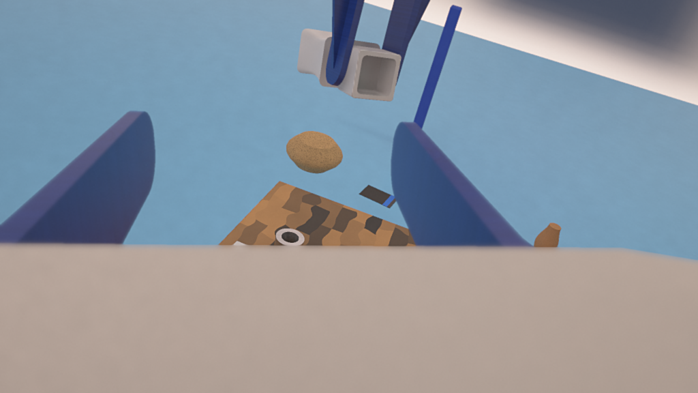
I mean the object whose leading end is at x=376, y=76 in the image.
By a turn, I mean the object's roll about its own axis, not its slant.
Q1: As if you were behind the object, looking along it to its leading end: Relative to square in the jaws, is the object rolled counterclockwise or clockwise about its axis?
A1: clockwise
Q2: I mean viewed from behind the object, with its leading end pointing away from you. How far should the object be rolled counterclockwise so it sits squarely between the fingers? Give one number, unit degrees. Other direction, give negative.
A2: 5.0
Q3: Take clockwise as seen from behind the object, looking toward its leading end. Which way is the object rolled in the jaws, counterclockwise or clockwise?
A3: clockwise
